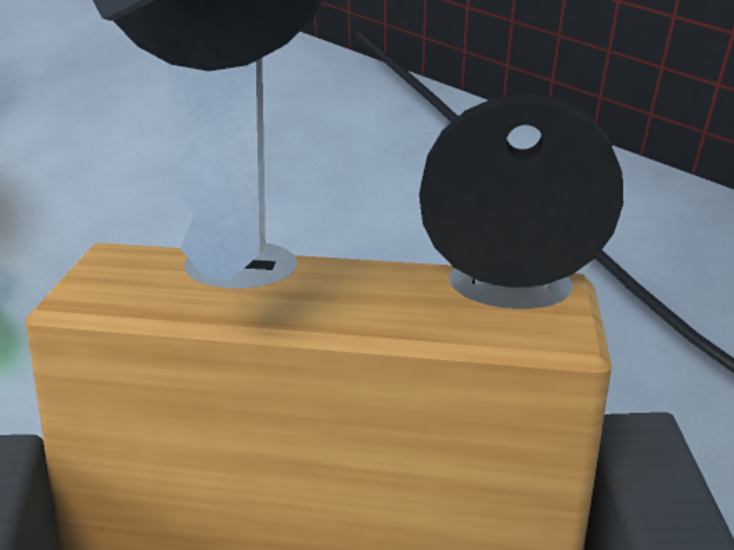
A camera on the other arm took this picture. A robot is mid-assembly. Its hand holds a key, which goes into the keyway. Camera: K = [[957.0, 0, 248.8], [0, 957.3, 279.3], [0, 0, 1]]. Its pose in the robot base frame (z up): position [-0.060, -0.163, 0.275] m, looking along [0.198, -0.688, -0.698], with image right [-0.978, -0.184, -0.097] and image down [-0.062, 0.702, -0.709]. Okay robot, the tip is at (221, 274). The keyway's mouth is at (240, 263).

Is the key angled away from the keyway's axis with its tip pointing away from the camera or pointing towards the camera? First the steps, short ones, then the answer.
If it were straight, the key would be seen about 65° from end-on
It's seen about 70° from end-on
Its tail end leans 70 - 65 = 5° away from the camera, so its tip points towards the camera
So: Towards
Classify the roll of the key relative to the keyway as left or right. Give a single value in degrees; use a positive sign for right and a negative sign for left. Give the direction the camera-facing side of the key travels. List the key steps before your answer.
Across its tip, its midline runs from (209, 274) to (233, 275)
Matched to the keyway, that would run from (208, 274) to (233, 275)
So it's rolled about 1° left
So: -1
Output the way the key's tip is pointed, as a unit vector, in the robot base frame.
[-0.01, 0.41, -0.91]
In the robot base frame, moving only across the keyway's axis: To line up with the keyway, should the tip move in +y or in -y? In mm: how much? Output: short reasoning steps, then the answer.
Move right ≈ 2.3 mm, along [-0.97, -0.23, -0.08]
Move away from the camera ≈ 25.0 mm, along [0.24, -0.92, -0.32]
y: 2.3 × -0.23 + 25.0 × -0.92 = -23.5 mm
So: -y, 23.5 mm
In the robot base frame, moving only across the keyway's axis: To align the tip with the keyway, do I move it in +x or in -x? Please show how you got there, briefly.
Move right ≈ 2.3 mm, along [-0.97, -0.23, -0.08]
Move away from the camera ≈ 25.0 mm, along [0.24, -0.92, -0.32]
x: 2.3 × -0.97 + 25.0 × 0.24 = 3.8 mm
So: +x
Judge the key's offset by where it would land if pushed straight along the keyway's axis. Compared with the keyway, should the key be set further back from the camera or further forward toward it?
Further back
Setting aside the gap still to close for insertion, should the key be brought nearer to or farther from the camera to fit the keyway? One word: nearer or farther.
farther
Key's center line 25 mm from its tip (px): (212, 26)
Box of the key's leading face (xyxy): [205, 269, 237, 280]
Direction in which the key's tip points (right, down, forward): [0.02, 0.93, 0.35]
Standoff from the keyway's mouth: 10.3 mm
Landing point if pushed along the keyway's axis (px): (225, 361)
